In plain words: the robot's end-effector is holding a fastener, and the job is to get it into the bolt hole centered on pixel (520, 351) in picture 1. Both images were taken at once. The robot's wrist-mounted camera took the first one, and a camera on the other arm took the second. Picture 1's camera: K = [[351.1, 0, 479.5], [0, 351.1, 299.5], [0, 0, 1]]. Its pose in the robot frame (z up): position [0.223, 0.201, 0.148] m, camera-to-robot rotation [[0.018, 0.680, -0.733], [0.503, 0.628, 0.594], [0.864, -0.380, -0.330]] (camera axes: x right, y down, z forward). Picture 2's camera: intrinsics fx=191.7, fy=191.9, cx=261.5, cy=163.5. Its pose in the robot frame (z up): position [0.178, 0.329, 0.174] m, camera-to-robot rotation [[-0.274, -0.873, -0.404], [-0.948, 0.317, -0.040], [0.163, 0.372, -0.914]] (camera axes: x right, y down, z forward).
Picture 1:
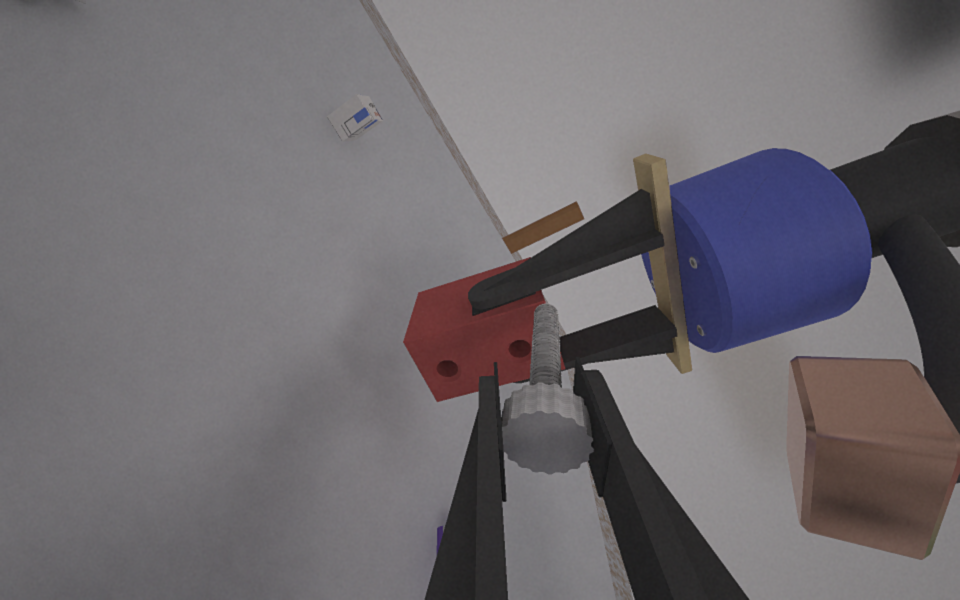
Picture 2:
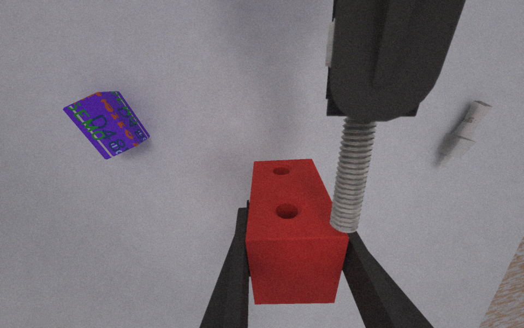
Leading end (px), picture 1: [546, 313]
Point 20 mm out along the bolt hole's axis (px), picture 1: [525, 381]
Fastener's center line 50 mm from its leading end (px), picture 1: [545, 404]
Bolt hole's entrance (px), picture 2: [286, 208]
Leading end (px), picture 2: [343, 224]
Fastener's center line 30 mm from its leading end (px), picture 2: [355, 146]
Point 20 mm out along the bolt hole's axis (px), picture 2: [286, 171]
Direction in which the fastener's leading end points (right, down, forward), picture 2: [0.00, 0.94, 0.33]
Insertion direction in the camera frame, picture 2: [0.06, 0.88, 0.48]
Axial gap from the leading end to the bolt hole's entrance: 5.2 mm
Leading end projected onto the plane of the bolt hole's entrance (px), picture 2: [341, 234]
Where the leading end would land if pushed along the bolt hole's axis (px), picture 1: [544, 306]
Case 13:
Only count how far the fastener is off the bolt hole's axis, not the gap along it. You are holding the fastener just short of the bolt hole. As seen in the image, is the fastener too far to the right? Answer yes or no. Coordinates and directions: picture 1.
Yes
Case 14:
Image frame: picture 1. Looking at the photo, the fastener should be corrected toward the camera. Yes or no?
No
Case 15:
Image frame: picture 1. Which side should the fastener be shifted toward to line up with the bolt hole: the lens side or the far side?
the far side
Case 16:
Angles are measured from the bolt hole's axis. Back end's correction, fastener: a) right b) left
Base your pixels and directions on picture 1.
a
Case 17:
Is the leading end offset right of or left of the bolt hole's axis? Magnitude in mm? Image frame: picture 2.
Right, 23.0 mm
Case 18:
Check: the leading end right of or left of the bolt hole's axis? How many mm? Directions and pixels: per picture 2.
Right, 23.0 mm
